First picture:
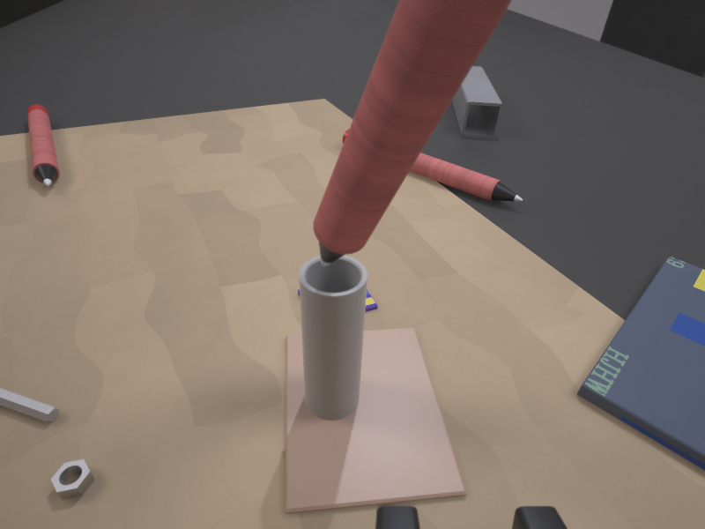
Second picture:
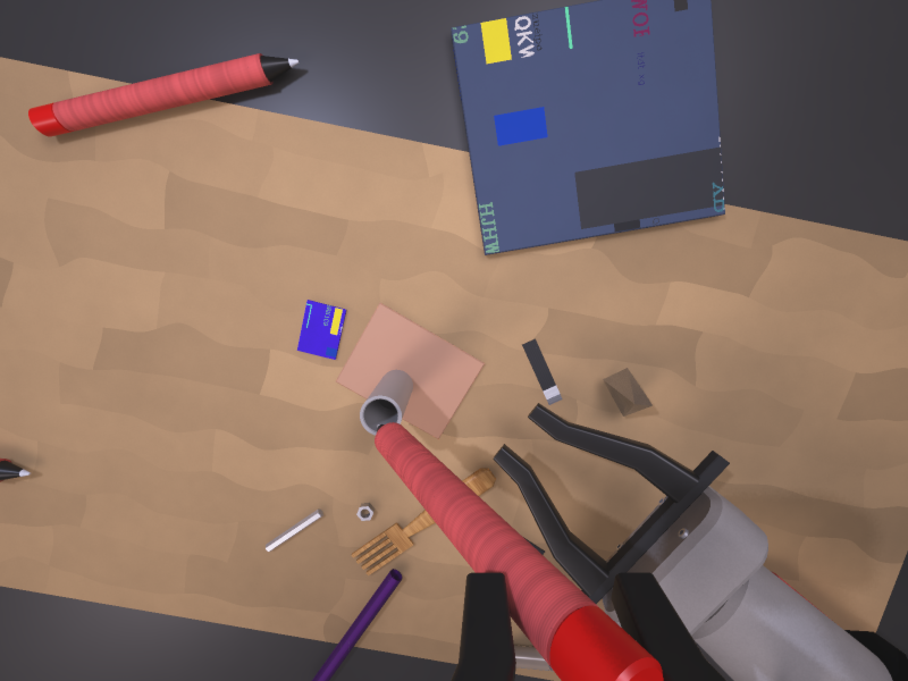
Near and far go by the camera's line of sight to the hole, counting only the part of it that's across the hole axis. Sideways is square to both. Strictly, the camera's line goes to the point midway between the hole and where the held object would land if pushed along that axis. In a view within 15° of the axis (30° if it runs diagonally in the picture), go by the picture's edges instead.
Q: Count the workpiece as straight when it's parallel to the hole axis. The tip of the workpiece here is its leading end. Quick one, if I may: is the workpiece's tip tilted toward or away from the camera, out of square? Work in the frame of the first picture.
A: Away
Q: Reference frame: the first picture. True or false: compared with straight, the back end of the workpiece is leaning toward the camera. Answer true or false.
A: true
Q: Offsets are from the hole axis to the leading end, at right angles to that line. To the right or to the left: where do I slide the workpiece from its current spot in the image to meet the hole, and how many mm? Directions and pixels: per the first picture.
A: To the right, 3 mm
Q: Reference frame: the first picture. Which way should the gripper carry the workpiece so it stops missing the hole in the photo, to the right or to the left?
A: It should carry it to the right.
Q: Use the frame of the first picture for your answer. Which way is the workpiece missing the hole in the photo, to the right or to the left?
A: It's missing it to the left.
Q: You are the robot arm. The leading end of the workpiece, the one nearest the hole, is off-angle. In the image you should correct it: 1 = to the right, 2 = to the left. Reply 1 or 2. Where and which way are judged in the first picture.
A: 1
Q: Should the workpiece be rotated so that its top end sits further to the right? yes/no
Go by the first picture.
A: no
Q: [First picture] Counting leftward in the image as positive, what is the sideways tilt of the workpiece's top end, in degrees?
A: -14°
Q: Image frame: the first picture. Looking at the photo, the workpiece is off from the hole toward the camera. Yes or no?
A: Yes
